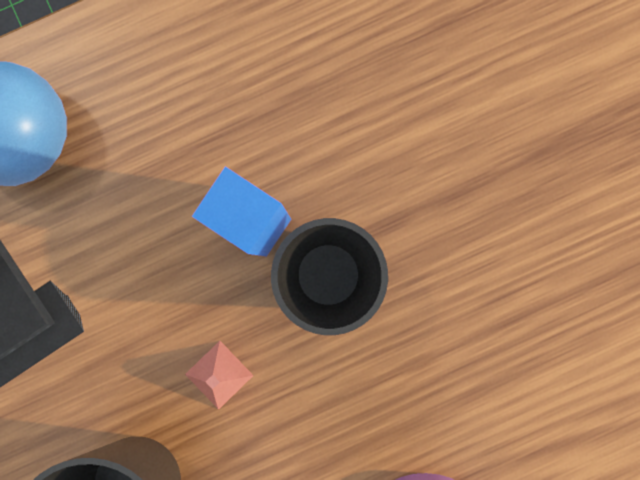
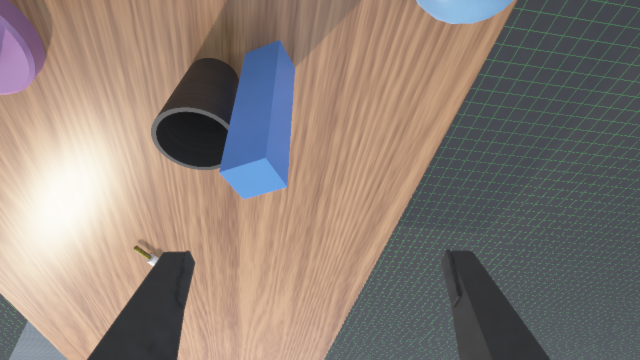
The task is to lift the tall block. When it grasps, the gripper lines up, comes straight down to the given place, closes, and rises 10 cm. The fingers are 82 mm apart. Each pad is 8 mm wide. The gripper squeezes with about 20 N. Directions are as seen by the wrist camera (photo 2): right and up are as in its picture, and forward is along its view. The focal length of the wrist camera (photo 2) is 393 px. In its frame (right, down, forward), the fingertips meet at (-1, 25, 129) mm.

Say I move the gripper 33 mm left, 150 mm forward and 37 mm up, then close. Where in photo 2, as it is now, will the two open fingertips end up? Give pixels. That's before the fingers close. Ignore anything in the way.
(215, 163) and (331, 163)

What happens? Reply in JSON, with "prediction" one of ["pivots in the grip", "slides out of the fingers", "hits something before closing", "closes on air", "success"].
{"prediction": "slides out of the fingers"}

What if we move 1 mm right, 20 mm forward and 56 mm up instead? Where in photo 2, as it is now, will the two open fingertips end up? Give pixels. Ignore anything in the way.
(213, 98) and (430, 97)

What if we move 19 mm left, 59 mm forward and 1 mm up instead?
(193, 229) and (365, 228)

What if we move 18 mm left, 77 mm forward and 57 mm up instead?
(206, 118) and (363, 117)

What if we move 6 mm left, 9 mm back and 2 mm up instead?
(165, 254) and (433, 253)
